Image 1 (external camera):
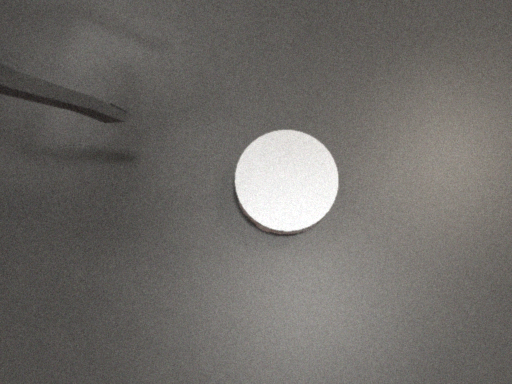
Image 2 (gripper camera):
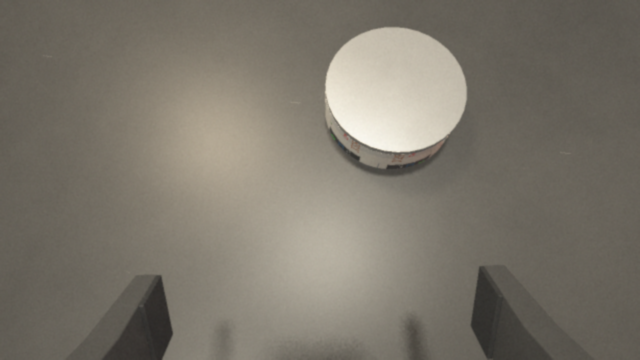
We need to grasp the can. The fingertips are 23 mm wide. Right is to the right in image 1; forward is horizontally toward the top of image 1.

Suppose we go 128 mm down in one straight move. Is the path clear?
No
